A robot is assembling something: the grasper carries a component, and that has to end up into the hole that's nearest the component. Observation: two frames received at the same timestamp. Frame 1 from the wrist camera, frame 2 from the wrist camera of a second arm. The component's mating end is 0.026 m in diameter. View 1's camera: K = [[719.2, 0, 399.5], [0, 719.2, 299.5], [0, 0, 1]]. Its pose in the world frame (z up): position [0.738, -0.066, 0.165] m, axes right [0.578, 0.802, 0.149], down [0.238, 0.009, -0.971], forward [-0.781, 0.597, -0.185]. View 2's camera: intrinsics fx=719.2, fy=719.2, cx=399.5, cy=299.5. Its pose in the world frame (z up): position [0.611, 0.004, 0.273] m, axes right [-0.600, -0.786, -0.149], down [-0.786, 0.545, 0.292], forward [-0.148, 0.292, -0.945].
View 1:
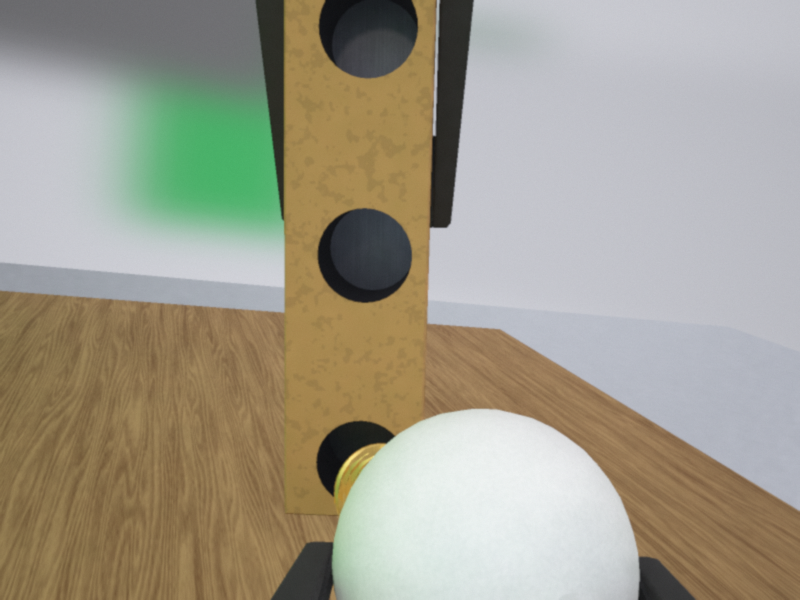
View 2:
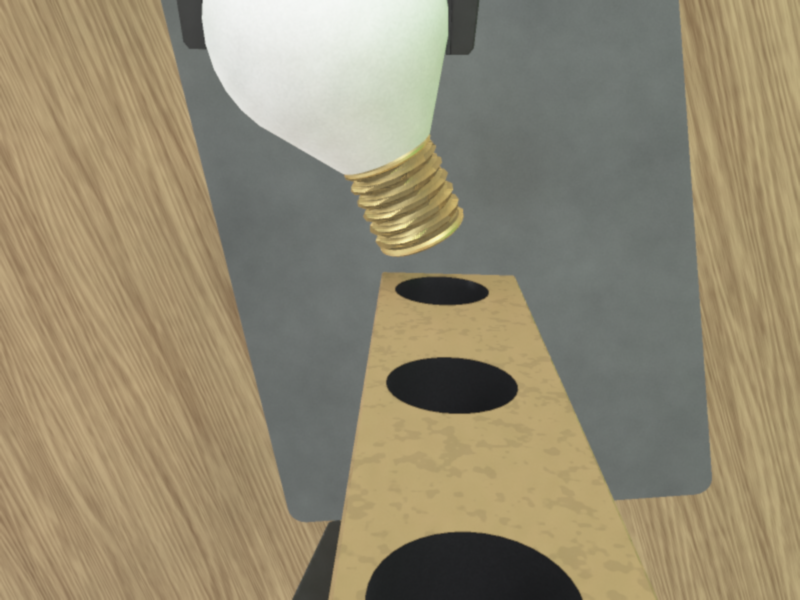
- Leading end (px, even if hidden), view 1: (377,488)
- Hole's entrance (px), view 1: (361,464)
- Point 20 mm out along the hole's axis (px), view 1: (353,492)
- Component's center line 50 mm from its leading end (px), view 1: (459,544)
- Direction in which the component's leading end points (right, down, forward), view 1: [-0.37, 0.01, 0.93]
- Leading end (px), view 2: (422,233)
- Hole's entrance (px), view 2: (441,290)
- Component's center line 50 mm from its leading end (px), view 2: (345,63)
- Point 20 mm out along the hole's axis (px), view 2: (444,221)
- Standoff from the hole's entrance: 16.5 mm
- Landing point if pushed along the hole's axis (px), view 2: (420,289)
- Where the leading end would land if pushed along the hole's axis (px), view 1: (381,465)
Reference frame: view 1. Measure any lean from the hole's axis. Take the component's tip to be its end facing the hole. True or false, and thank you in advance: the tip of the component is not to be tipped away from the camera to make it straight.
True
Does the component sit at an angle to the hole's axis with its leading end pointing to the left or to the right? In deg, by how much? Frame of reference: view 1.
Left, 22 degrees
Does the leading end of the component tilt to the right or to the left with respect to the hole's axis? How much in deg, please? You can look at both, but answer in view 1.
Left, 22 degrees
